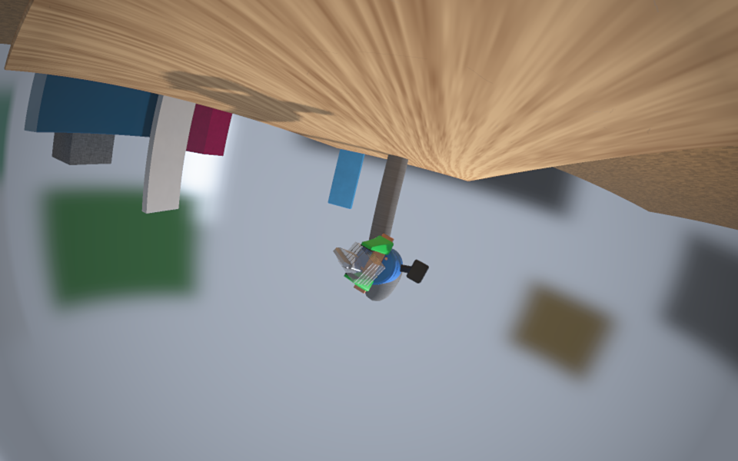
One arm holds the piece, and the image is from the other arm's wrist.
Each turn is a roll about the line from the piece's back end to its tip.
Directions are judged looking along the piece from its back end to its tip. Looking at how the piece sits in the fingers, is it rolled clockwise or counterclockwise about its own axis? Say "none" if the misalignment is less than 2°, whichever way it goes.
Counterclockwise

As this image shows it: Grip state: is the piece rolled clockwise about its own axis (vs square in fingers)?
Yes
